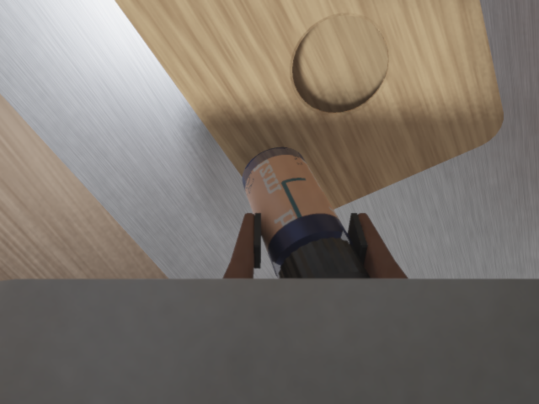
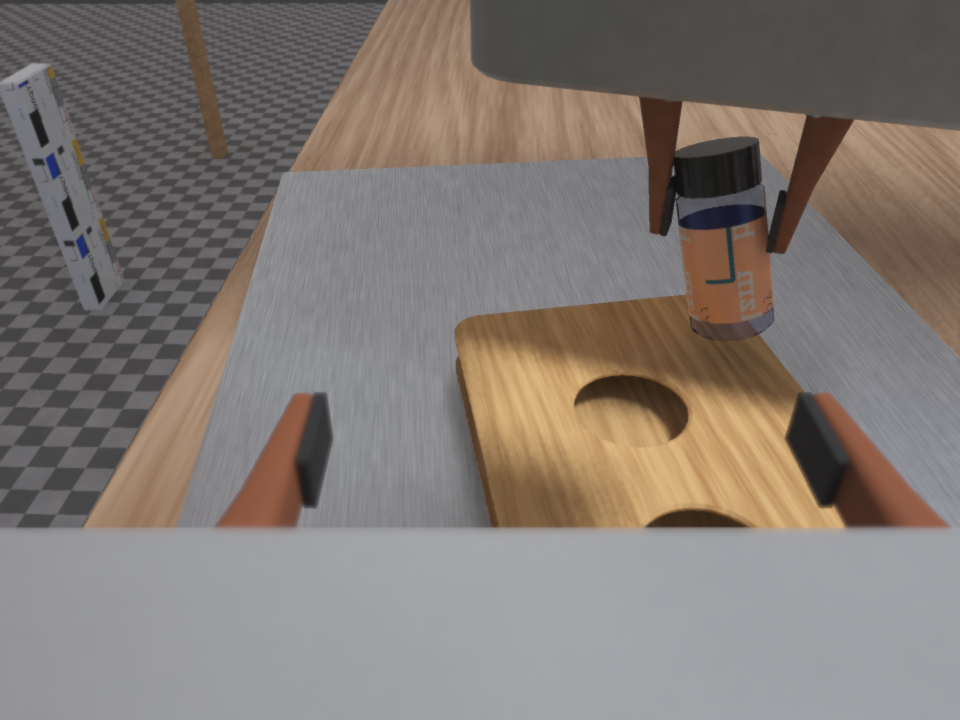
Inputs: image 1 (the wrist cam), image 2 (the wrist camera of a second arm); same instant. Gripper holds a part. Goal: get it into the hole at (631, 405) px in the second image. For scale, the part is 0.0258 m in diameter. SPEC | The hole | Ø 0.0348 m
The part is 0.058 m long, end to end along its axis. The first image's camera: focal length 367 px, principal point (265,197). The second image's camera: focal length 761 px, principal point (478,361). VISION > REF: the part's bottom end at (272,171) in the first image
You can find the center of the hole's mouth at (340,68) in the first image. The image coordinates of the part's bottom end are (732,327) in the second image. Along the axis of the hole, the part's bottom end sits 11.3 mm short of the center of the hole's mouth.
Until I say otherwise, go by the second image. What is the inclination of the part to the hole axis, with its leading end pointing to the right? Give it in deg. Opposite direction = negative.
16
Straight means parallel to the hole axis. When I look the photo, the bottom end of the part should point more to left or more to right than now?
left
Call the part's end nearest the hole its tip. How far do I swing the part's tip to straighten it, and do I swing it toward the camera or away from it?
10°, away from the camera
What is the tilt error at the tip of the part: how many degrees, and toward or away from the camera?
10° toward the camera
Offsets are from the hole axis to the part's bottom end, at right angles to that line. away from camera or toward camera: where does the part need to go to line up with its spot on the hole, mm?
toward camera, 35.2 mm
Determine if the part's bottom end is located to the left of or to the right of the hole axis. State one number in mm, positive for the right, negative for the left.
25.7
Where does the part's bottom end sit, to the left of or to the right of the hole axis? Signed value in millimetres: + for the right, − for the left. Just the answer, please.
25.7
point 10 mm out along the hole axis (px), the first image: (345,77)
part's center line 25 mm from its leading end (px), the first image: (293,216)
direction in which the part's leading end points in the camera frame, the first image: [-0.28, -0.67, 0.69]
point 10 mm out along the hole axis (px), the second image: (634,380)
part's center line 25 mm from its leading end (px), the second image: (725,253)
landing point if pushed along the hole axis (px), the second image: (725,355)
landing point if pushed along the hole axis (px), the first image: (272,157)
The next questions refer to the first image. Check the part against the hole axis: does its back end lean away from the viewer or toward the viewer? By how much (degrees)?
away, 13°
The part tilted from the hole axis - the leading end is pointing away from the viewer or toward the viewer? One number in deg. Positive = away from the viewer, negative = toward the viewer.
-13
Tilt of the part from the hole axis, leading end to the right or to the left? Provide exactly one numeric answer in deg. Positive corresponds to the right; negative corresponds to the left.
-13
